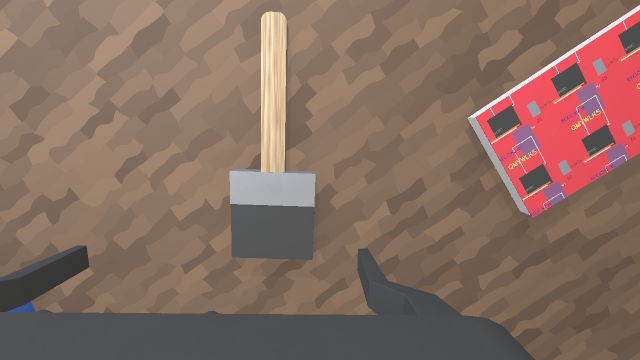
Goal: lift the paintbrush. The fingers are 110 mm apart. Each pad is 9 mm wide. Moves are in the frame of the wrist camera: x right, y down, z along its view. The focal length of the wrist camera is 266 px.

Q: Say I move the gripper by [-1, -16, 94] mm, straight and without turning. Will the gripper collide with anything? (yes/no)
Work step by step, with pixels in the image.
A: Path of the gripper's tip: [223, 257] to [267, 200]
Height above the table: 112 mm to 17 mm
Nothing is in the way.
Answer: no

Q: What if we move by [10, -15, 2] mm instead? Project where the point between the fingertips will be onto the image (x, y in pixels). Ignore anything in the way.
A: [249, 221]

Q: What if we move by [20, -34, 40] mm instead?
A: [284, 175]
